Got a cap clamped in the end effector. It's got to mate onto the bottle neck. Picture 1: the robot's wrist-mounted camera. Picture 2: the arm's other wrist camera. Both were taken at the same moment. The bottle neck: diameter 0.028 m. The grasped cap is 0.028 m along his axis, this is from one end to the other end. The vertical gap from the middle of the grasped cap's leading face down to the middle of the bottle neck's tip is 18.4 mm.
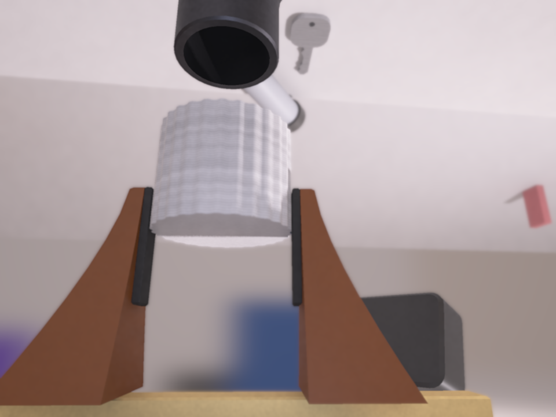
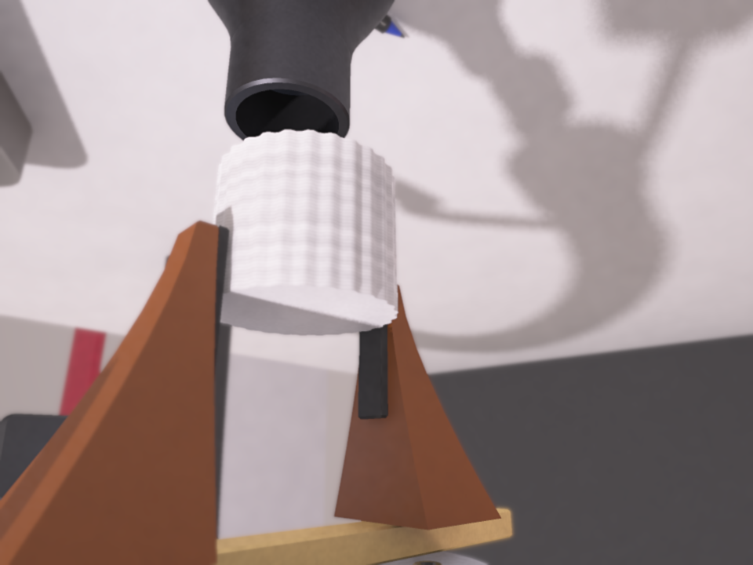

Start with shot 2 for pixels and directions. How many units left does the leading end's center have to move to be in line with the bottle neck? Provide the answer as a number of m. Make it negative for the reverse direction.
0.0049
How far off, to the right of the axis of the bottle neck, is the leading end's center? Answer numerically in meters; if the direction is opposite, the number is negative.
0.0049
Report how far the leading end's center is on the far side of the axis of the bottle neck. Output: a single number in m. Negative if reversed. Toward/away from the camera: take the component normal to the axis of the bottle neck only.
-0.0070
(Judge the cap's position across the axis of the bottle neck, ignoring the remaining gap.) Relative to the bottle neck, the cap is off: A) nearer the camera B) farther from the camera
A
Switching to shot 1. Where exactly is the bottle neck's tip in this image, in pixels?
(227, 58)
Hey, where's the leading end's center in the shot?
(227, 135)
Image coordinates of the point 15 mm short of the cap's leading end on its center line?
(224, 186)
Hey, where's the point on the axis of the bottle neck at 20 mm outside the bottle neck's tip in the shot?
(223, 124)
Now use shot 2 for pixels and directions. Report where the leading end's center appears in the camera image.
(308, 182)
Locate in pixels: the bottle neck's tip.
(288, 123)
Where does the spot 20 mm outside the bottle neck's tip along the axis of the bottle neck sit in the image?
(283, 203)
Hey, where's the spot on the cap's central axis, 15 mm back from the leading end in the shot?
(305, 250)
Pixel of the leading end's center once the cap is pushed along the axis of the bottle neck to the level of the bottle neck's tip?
(311, 106)
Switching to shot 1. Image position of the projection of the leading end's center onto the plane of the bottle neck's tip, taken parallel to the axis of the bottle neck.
(229, 79)
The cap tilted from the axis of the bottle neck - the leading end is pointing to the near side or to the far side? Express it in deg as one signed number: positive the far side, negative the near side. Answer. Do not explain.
0
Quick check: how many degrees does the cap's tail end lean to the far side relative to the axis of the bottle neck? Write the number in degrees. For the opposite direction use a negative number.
0
